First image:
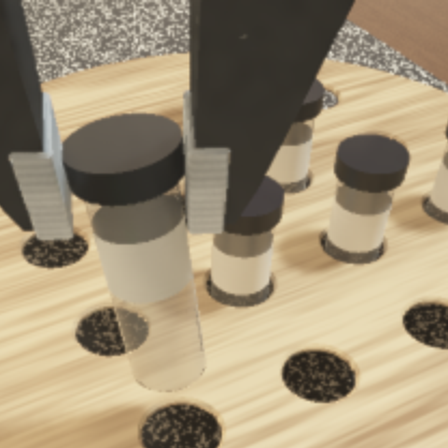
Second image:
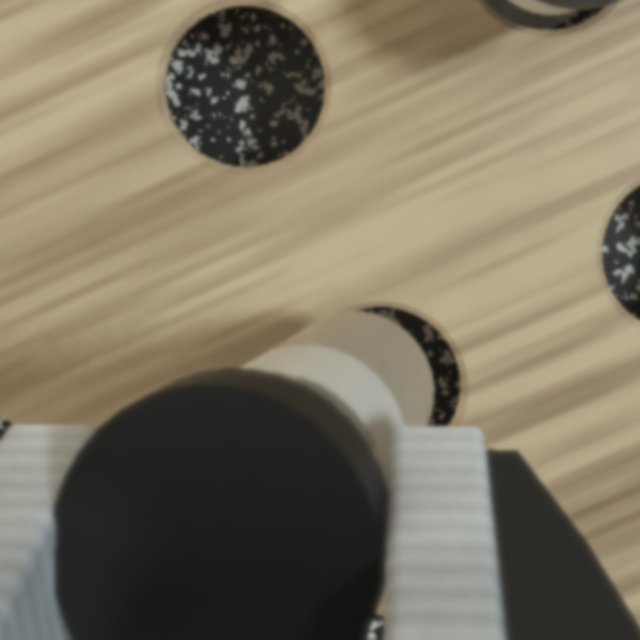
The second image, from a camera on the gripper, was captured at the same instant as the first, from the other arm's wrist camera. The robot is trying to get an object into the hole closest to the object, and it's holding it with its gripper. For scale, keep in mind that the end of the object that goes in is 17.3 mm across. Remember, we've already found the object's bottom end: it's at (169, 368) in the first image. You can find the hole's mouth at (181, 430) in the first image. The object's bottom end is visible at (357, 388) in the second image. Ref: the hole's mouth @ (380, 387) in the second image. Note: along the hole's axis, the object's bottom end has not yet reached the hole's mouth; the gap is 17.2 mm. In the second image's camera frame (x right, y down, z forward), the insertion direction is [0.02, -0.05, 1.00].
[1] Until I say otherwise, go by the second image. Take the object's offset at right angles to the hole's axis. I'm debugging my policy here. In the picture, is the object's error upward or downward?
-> Upward

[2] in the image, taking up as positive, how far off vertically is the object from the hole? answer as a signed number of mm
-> +4.5 mm

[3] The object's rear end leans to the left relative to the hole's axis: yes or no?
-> yes

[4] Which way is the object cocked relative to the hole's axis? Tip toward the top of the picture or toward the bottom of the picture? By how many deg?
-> down, 3.8 deg

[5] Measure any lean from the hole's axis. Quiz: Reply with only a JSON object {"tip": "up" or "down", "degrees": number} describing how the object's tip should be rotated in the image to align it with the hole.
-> {"tip": "up", "degrees": 3.8}

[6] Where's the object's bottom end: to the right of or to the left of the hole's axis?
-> left
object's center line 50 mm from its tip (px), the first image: (121, 143)
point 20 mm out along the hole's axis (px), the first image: (179, 373)
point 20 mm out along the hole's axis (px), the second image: (374, 437)
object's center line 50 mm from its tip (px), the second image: (213, 554)
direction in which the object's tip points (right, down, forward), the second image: [0.14, 0.01, 0.99]
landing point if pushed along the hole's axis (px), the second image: (365, 352)
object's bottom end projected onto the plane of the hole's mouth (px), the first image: (172, 416)

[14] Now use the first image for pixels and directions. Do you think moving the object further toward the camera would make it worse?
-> No

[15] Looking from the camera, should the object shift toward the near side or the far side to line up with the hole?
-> Near side

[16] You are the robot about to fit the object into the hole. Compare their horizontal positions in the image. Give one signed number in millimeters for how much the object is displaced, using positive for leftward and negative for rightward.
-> +2.1 mm

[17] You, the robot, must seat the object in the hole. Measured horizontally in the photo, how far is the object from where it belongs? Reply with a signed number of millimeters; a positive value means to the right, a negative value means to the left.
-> -2.1 mm
